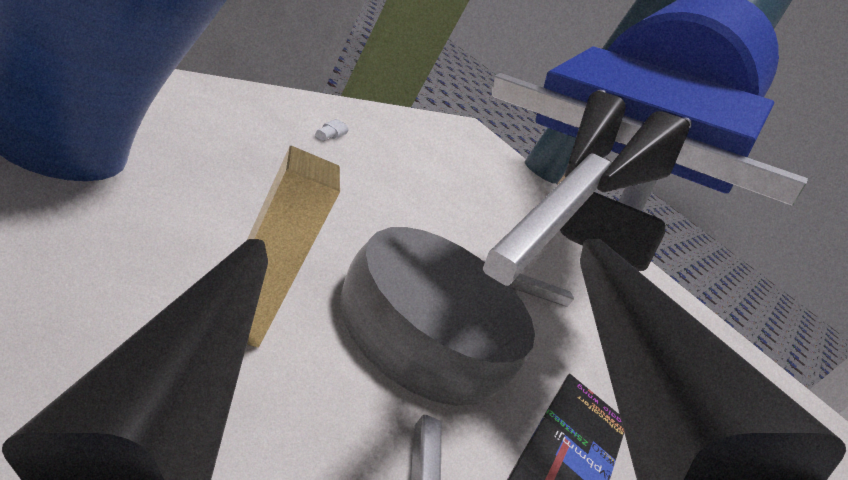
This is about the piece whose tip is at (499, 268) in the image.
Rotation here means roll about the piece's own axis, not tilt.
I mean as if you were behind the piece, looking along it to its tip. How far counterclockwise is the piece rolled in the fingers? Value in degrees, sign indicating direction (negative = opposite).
6
